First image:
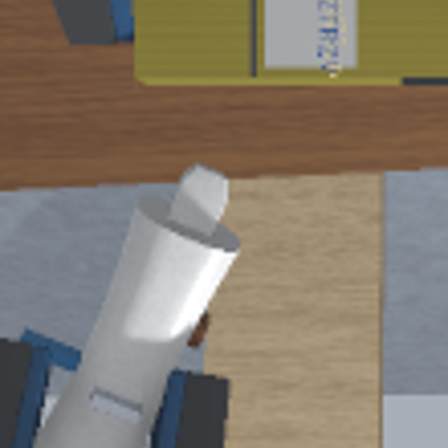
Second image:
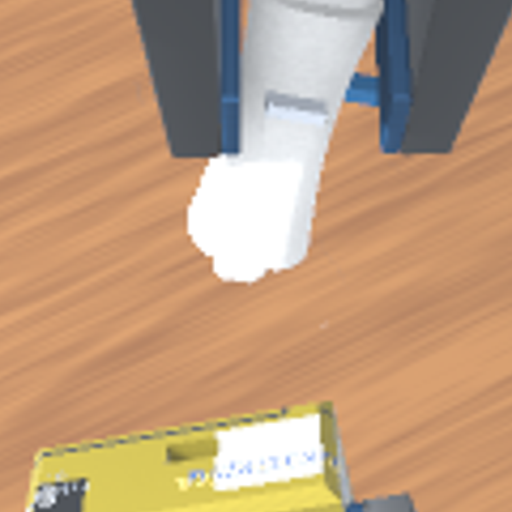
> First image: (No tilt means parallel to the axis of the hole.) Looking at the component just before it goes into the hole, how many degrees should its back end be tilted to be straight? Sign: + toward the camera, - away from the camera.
-9°
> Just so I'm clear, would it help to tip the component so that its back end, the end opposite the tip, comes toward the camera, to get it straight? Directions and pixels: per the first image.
No
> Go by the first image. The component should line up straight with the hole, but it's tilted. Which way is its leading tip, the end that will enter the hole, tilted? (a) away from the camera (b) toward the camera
a
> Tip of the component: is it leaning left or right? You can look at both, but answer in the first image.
Right.
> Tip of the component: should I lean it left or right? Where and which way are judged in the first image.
Left.
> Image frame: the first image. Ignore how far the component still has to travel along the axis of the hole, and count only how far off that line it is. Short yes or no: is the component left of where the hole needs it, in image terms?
Yes
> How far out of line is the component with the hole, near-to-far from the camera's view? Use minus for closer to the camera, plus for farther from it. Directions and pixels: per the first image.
+9 mm
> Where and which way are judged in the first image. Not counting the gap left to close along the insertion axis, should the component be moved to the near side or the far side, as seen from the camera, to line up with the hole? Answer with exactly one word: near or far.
near
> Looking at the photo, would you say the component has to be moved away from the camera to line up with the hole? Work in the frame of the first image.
No
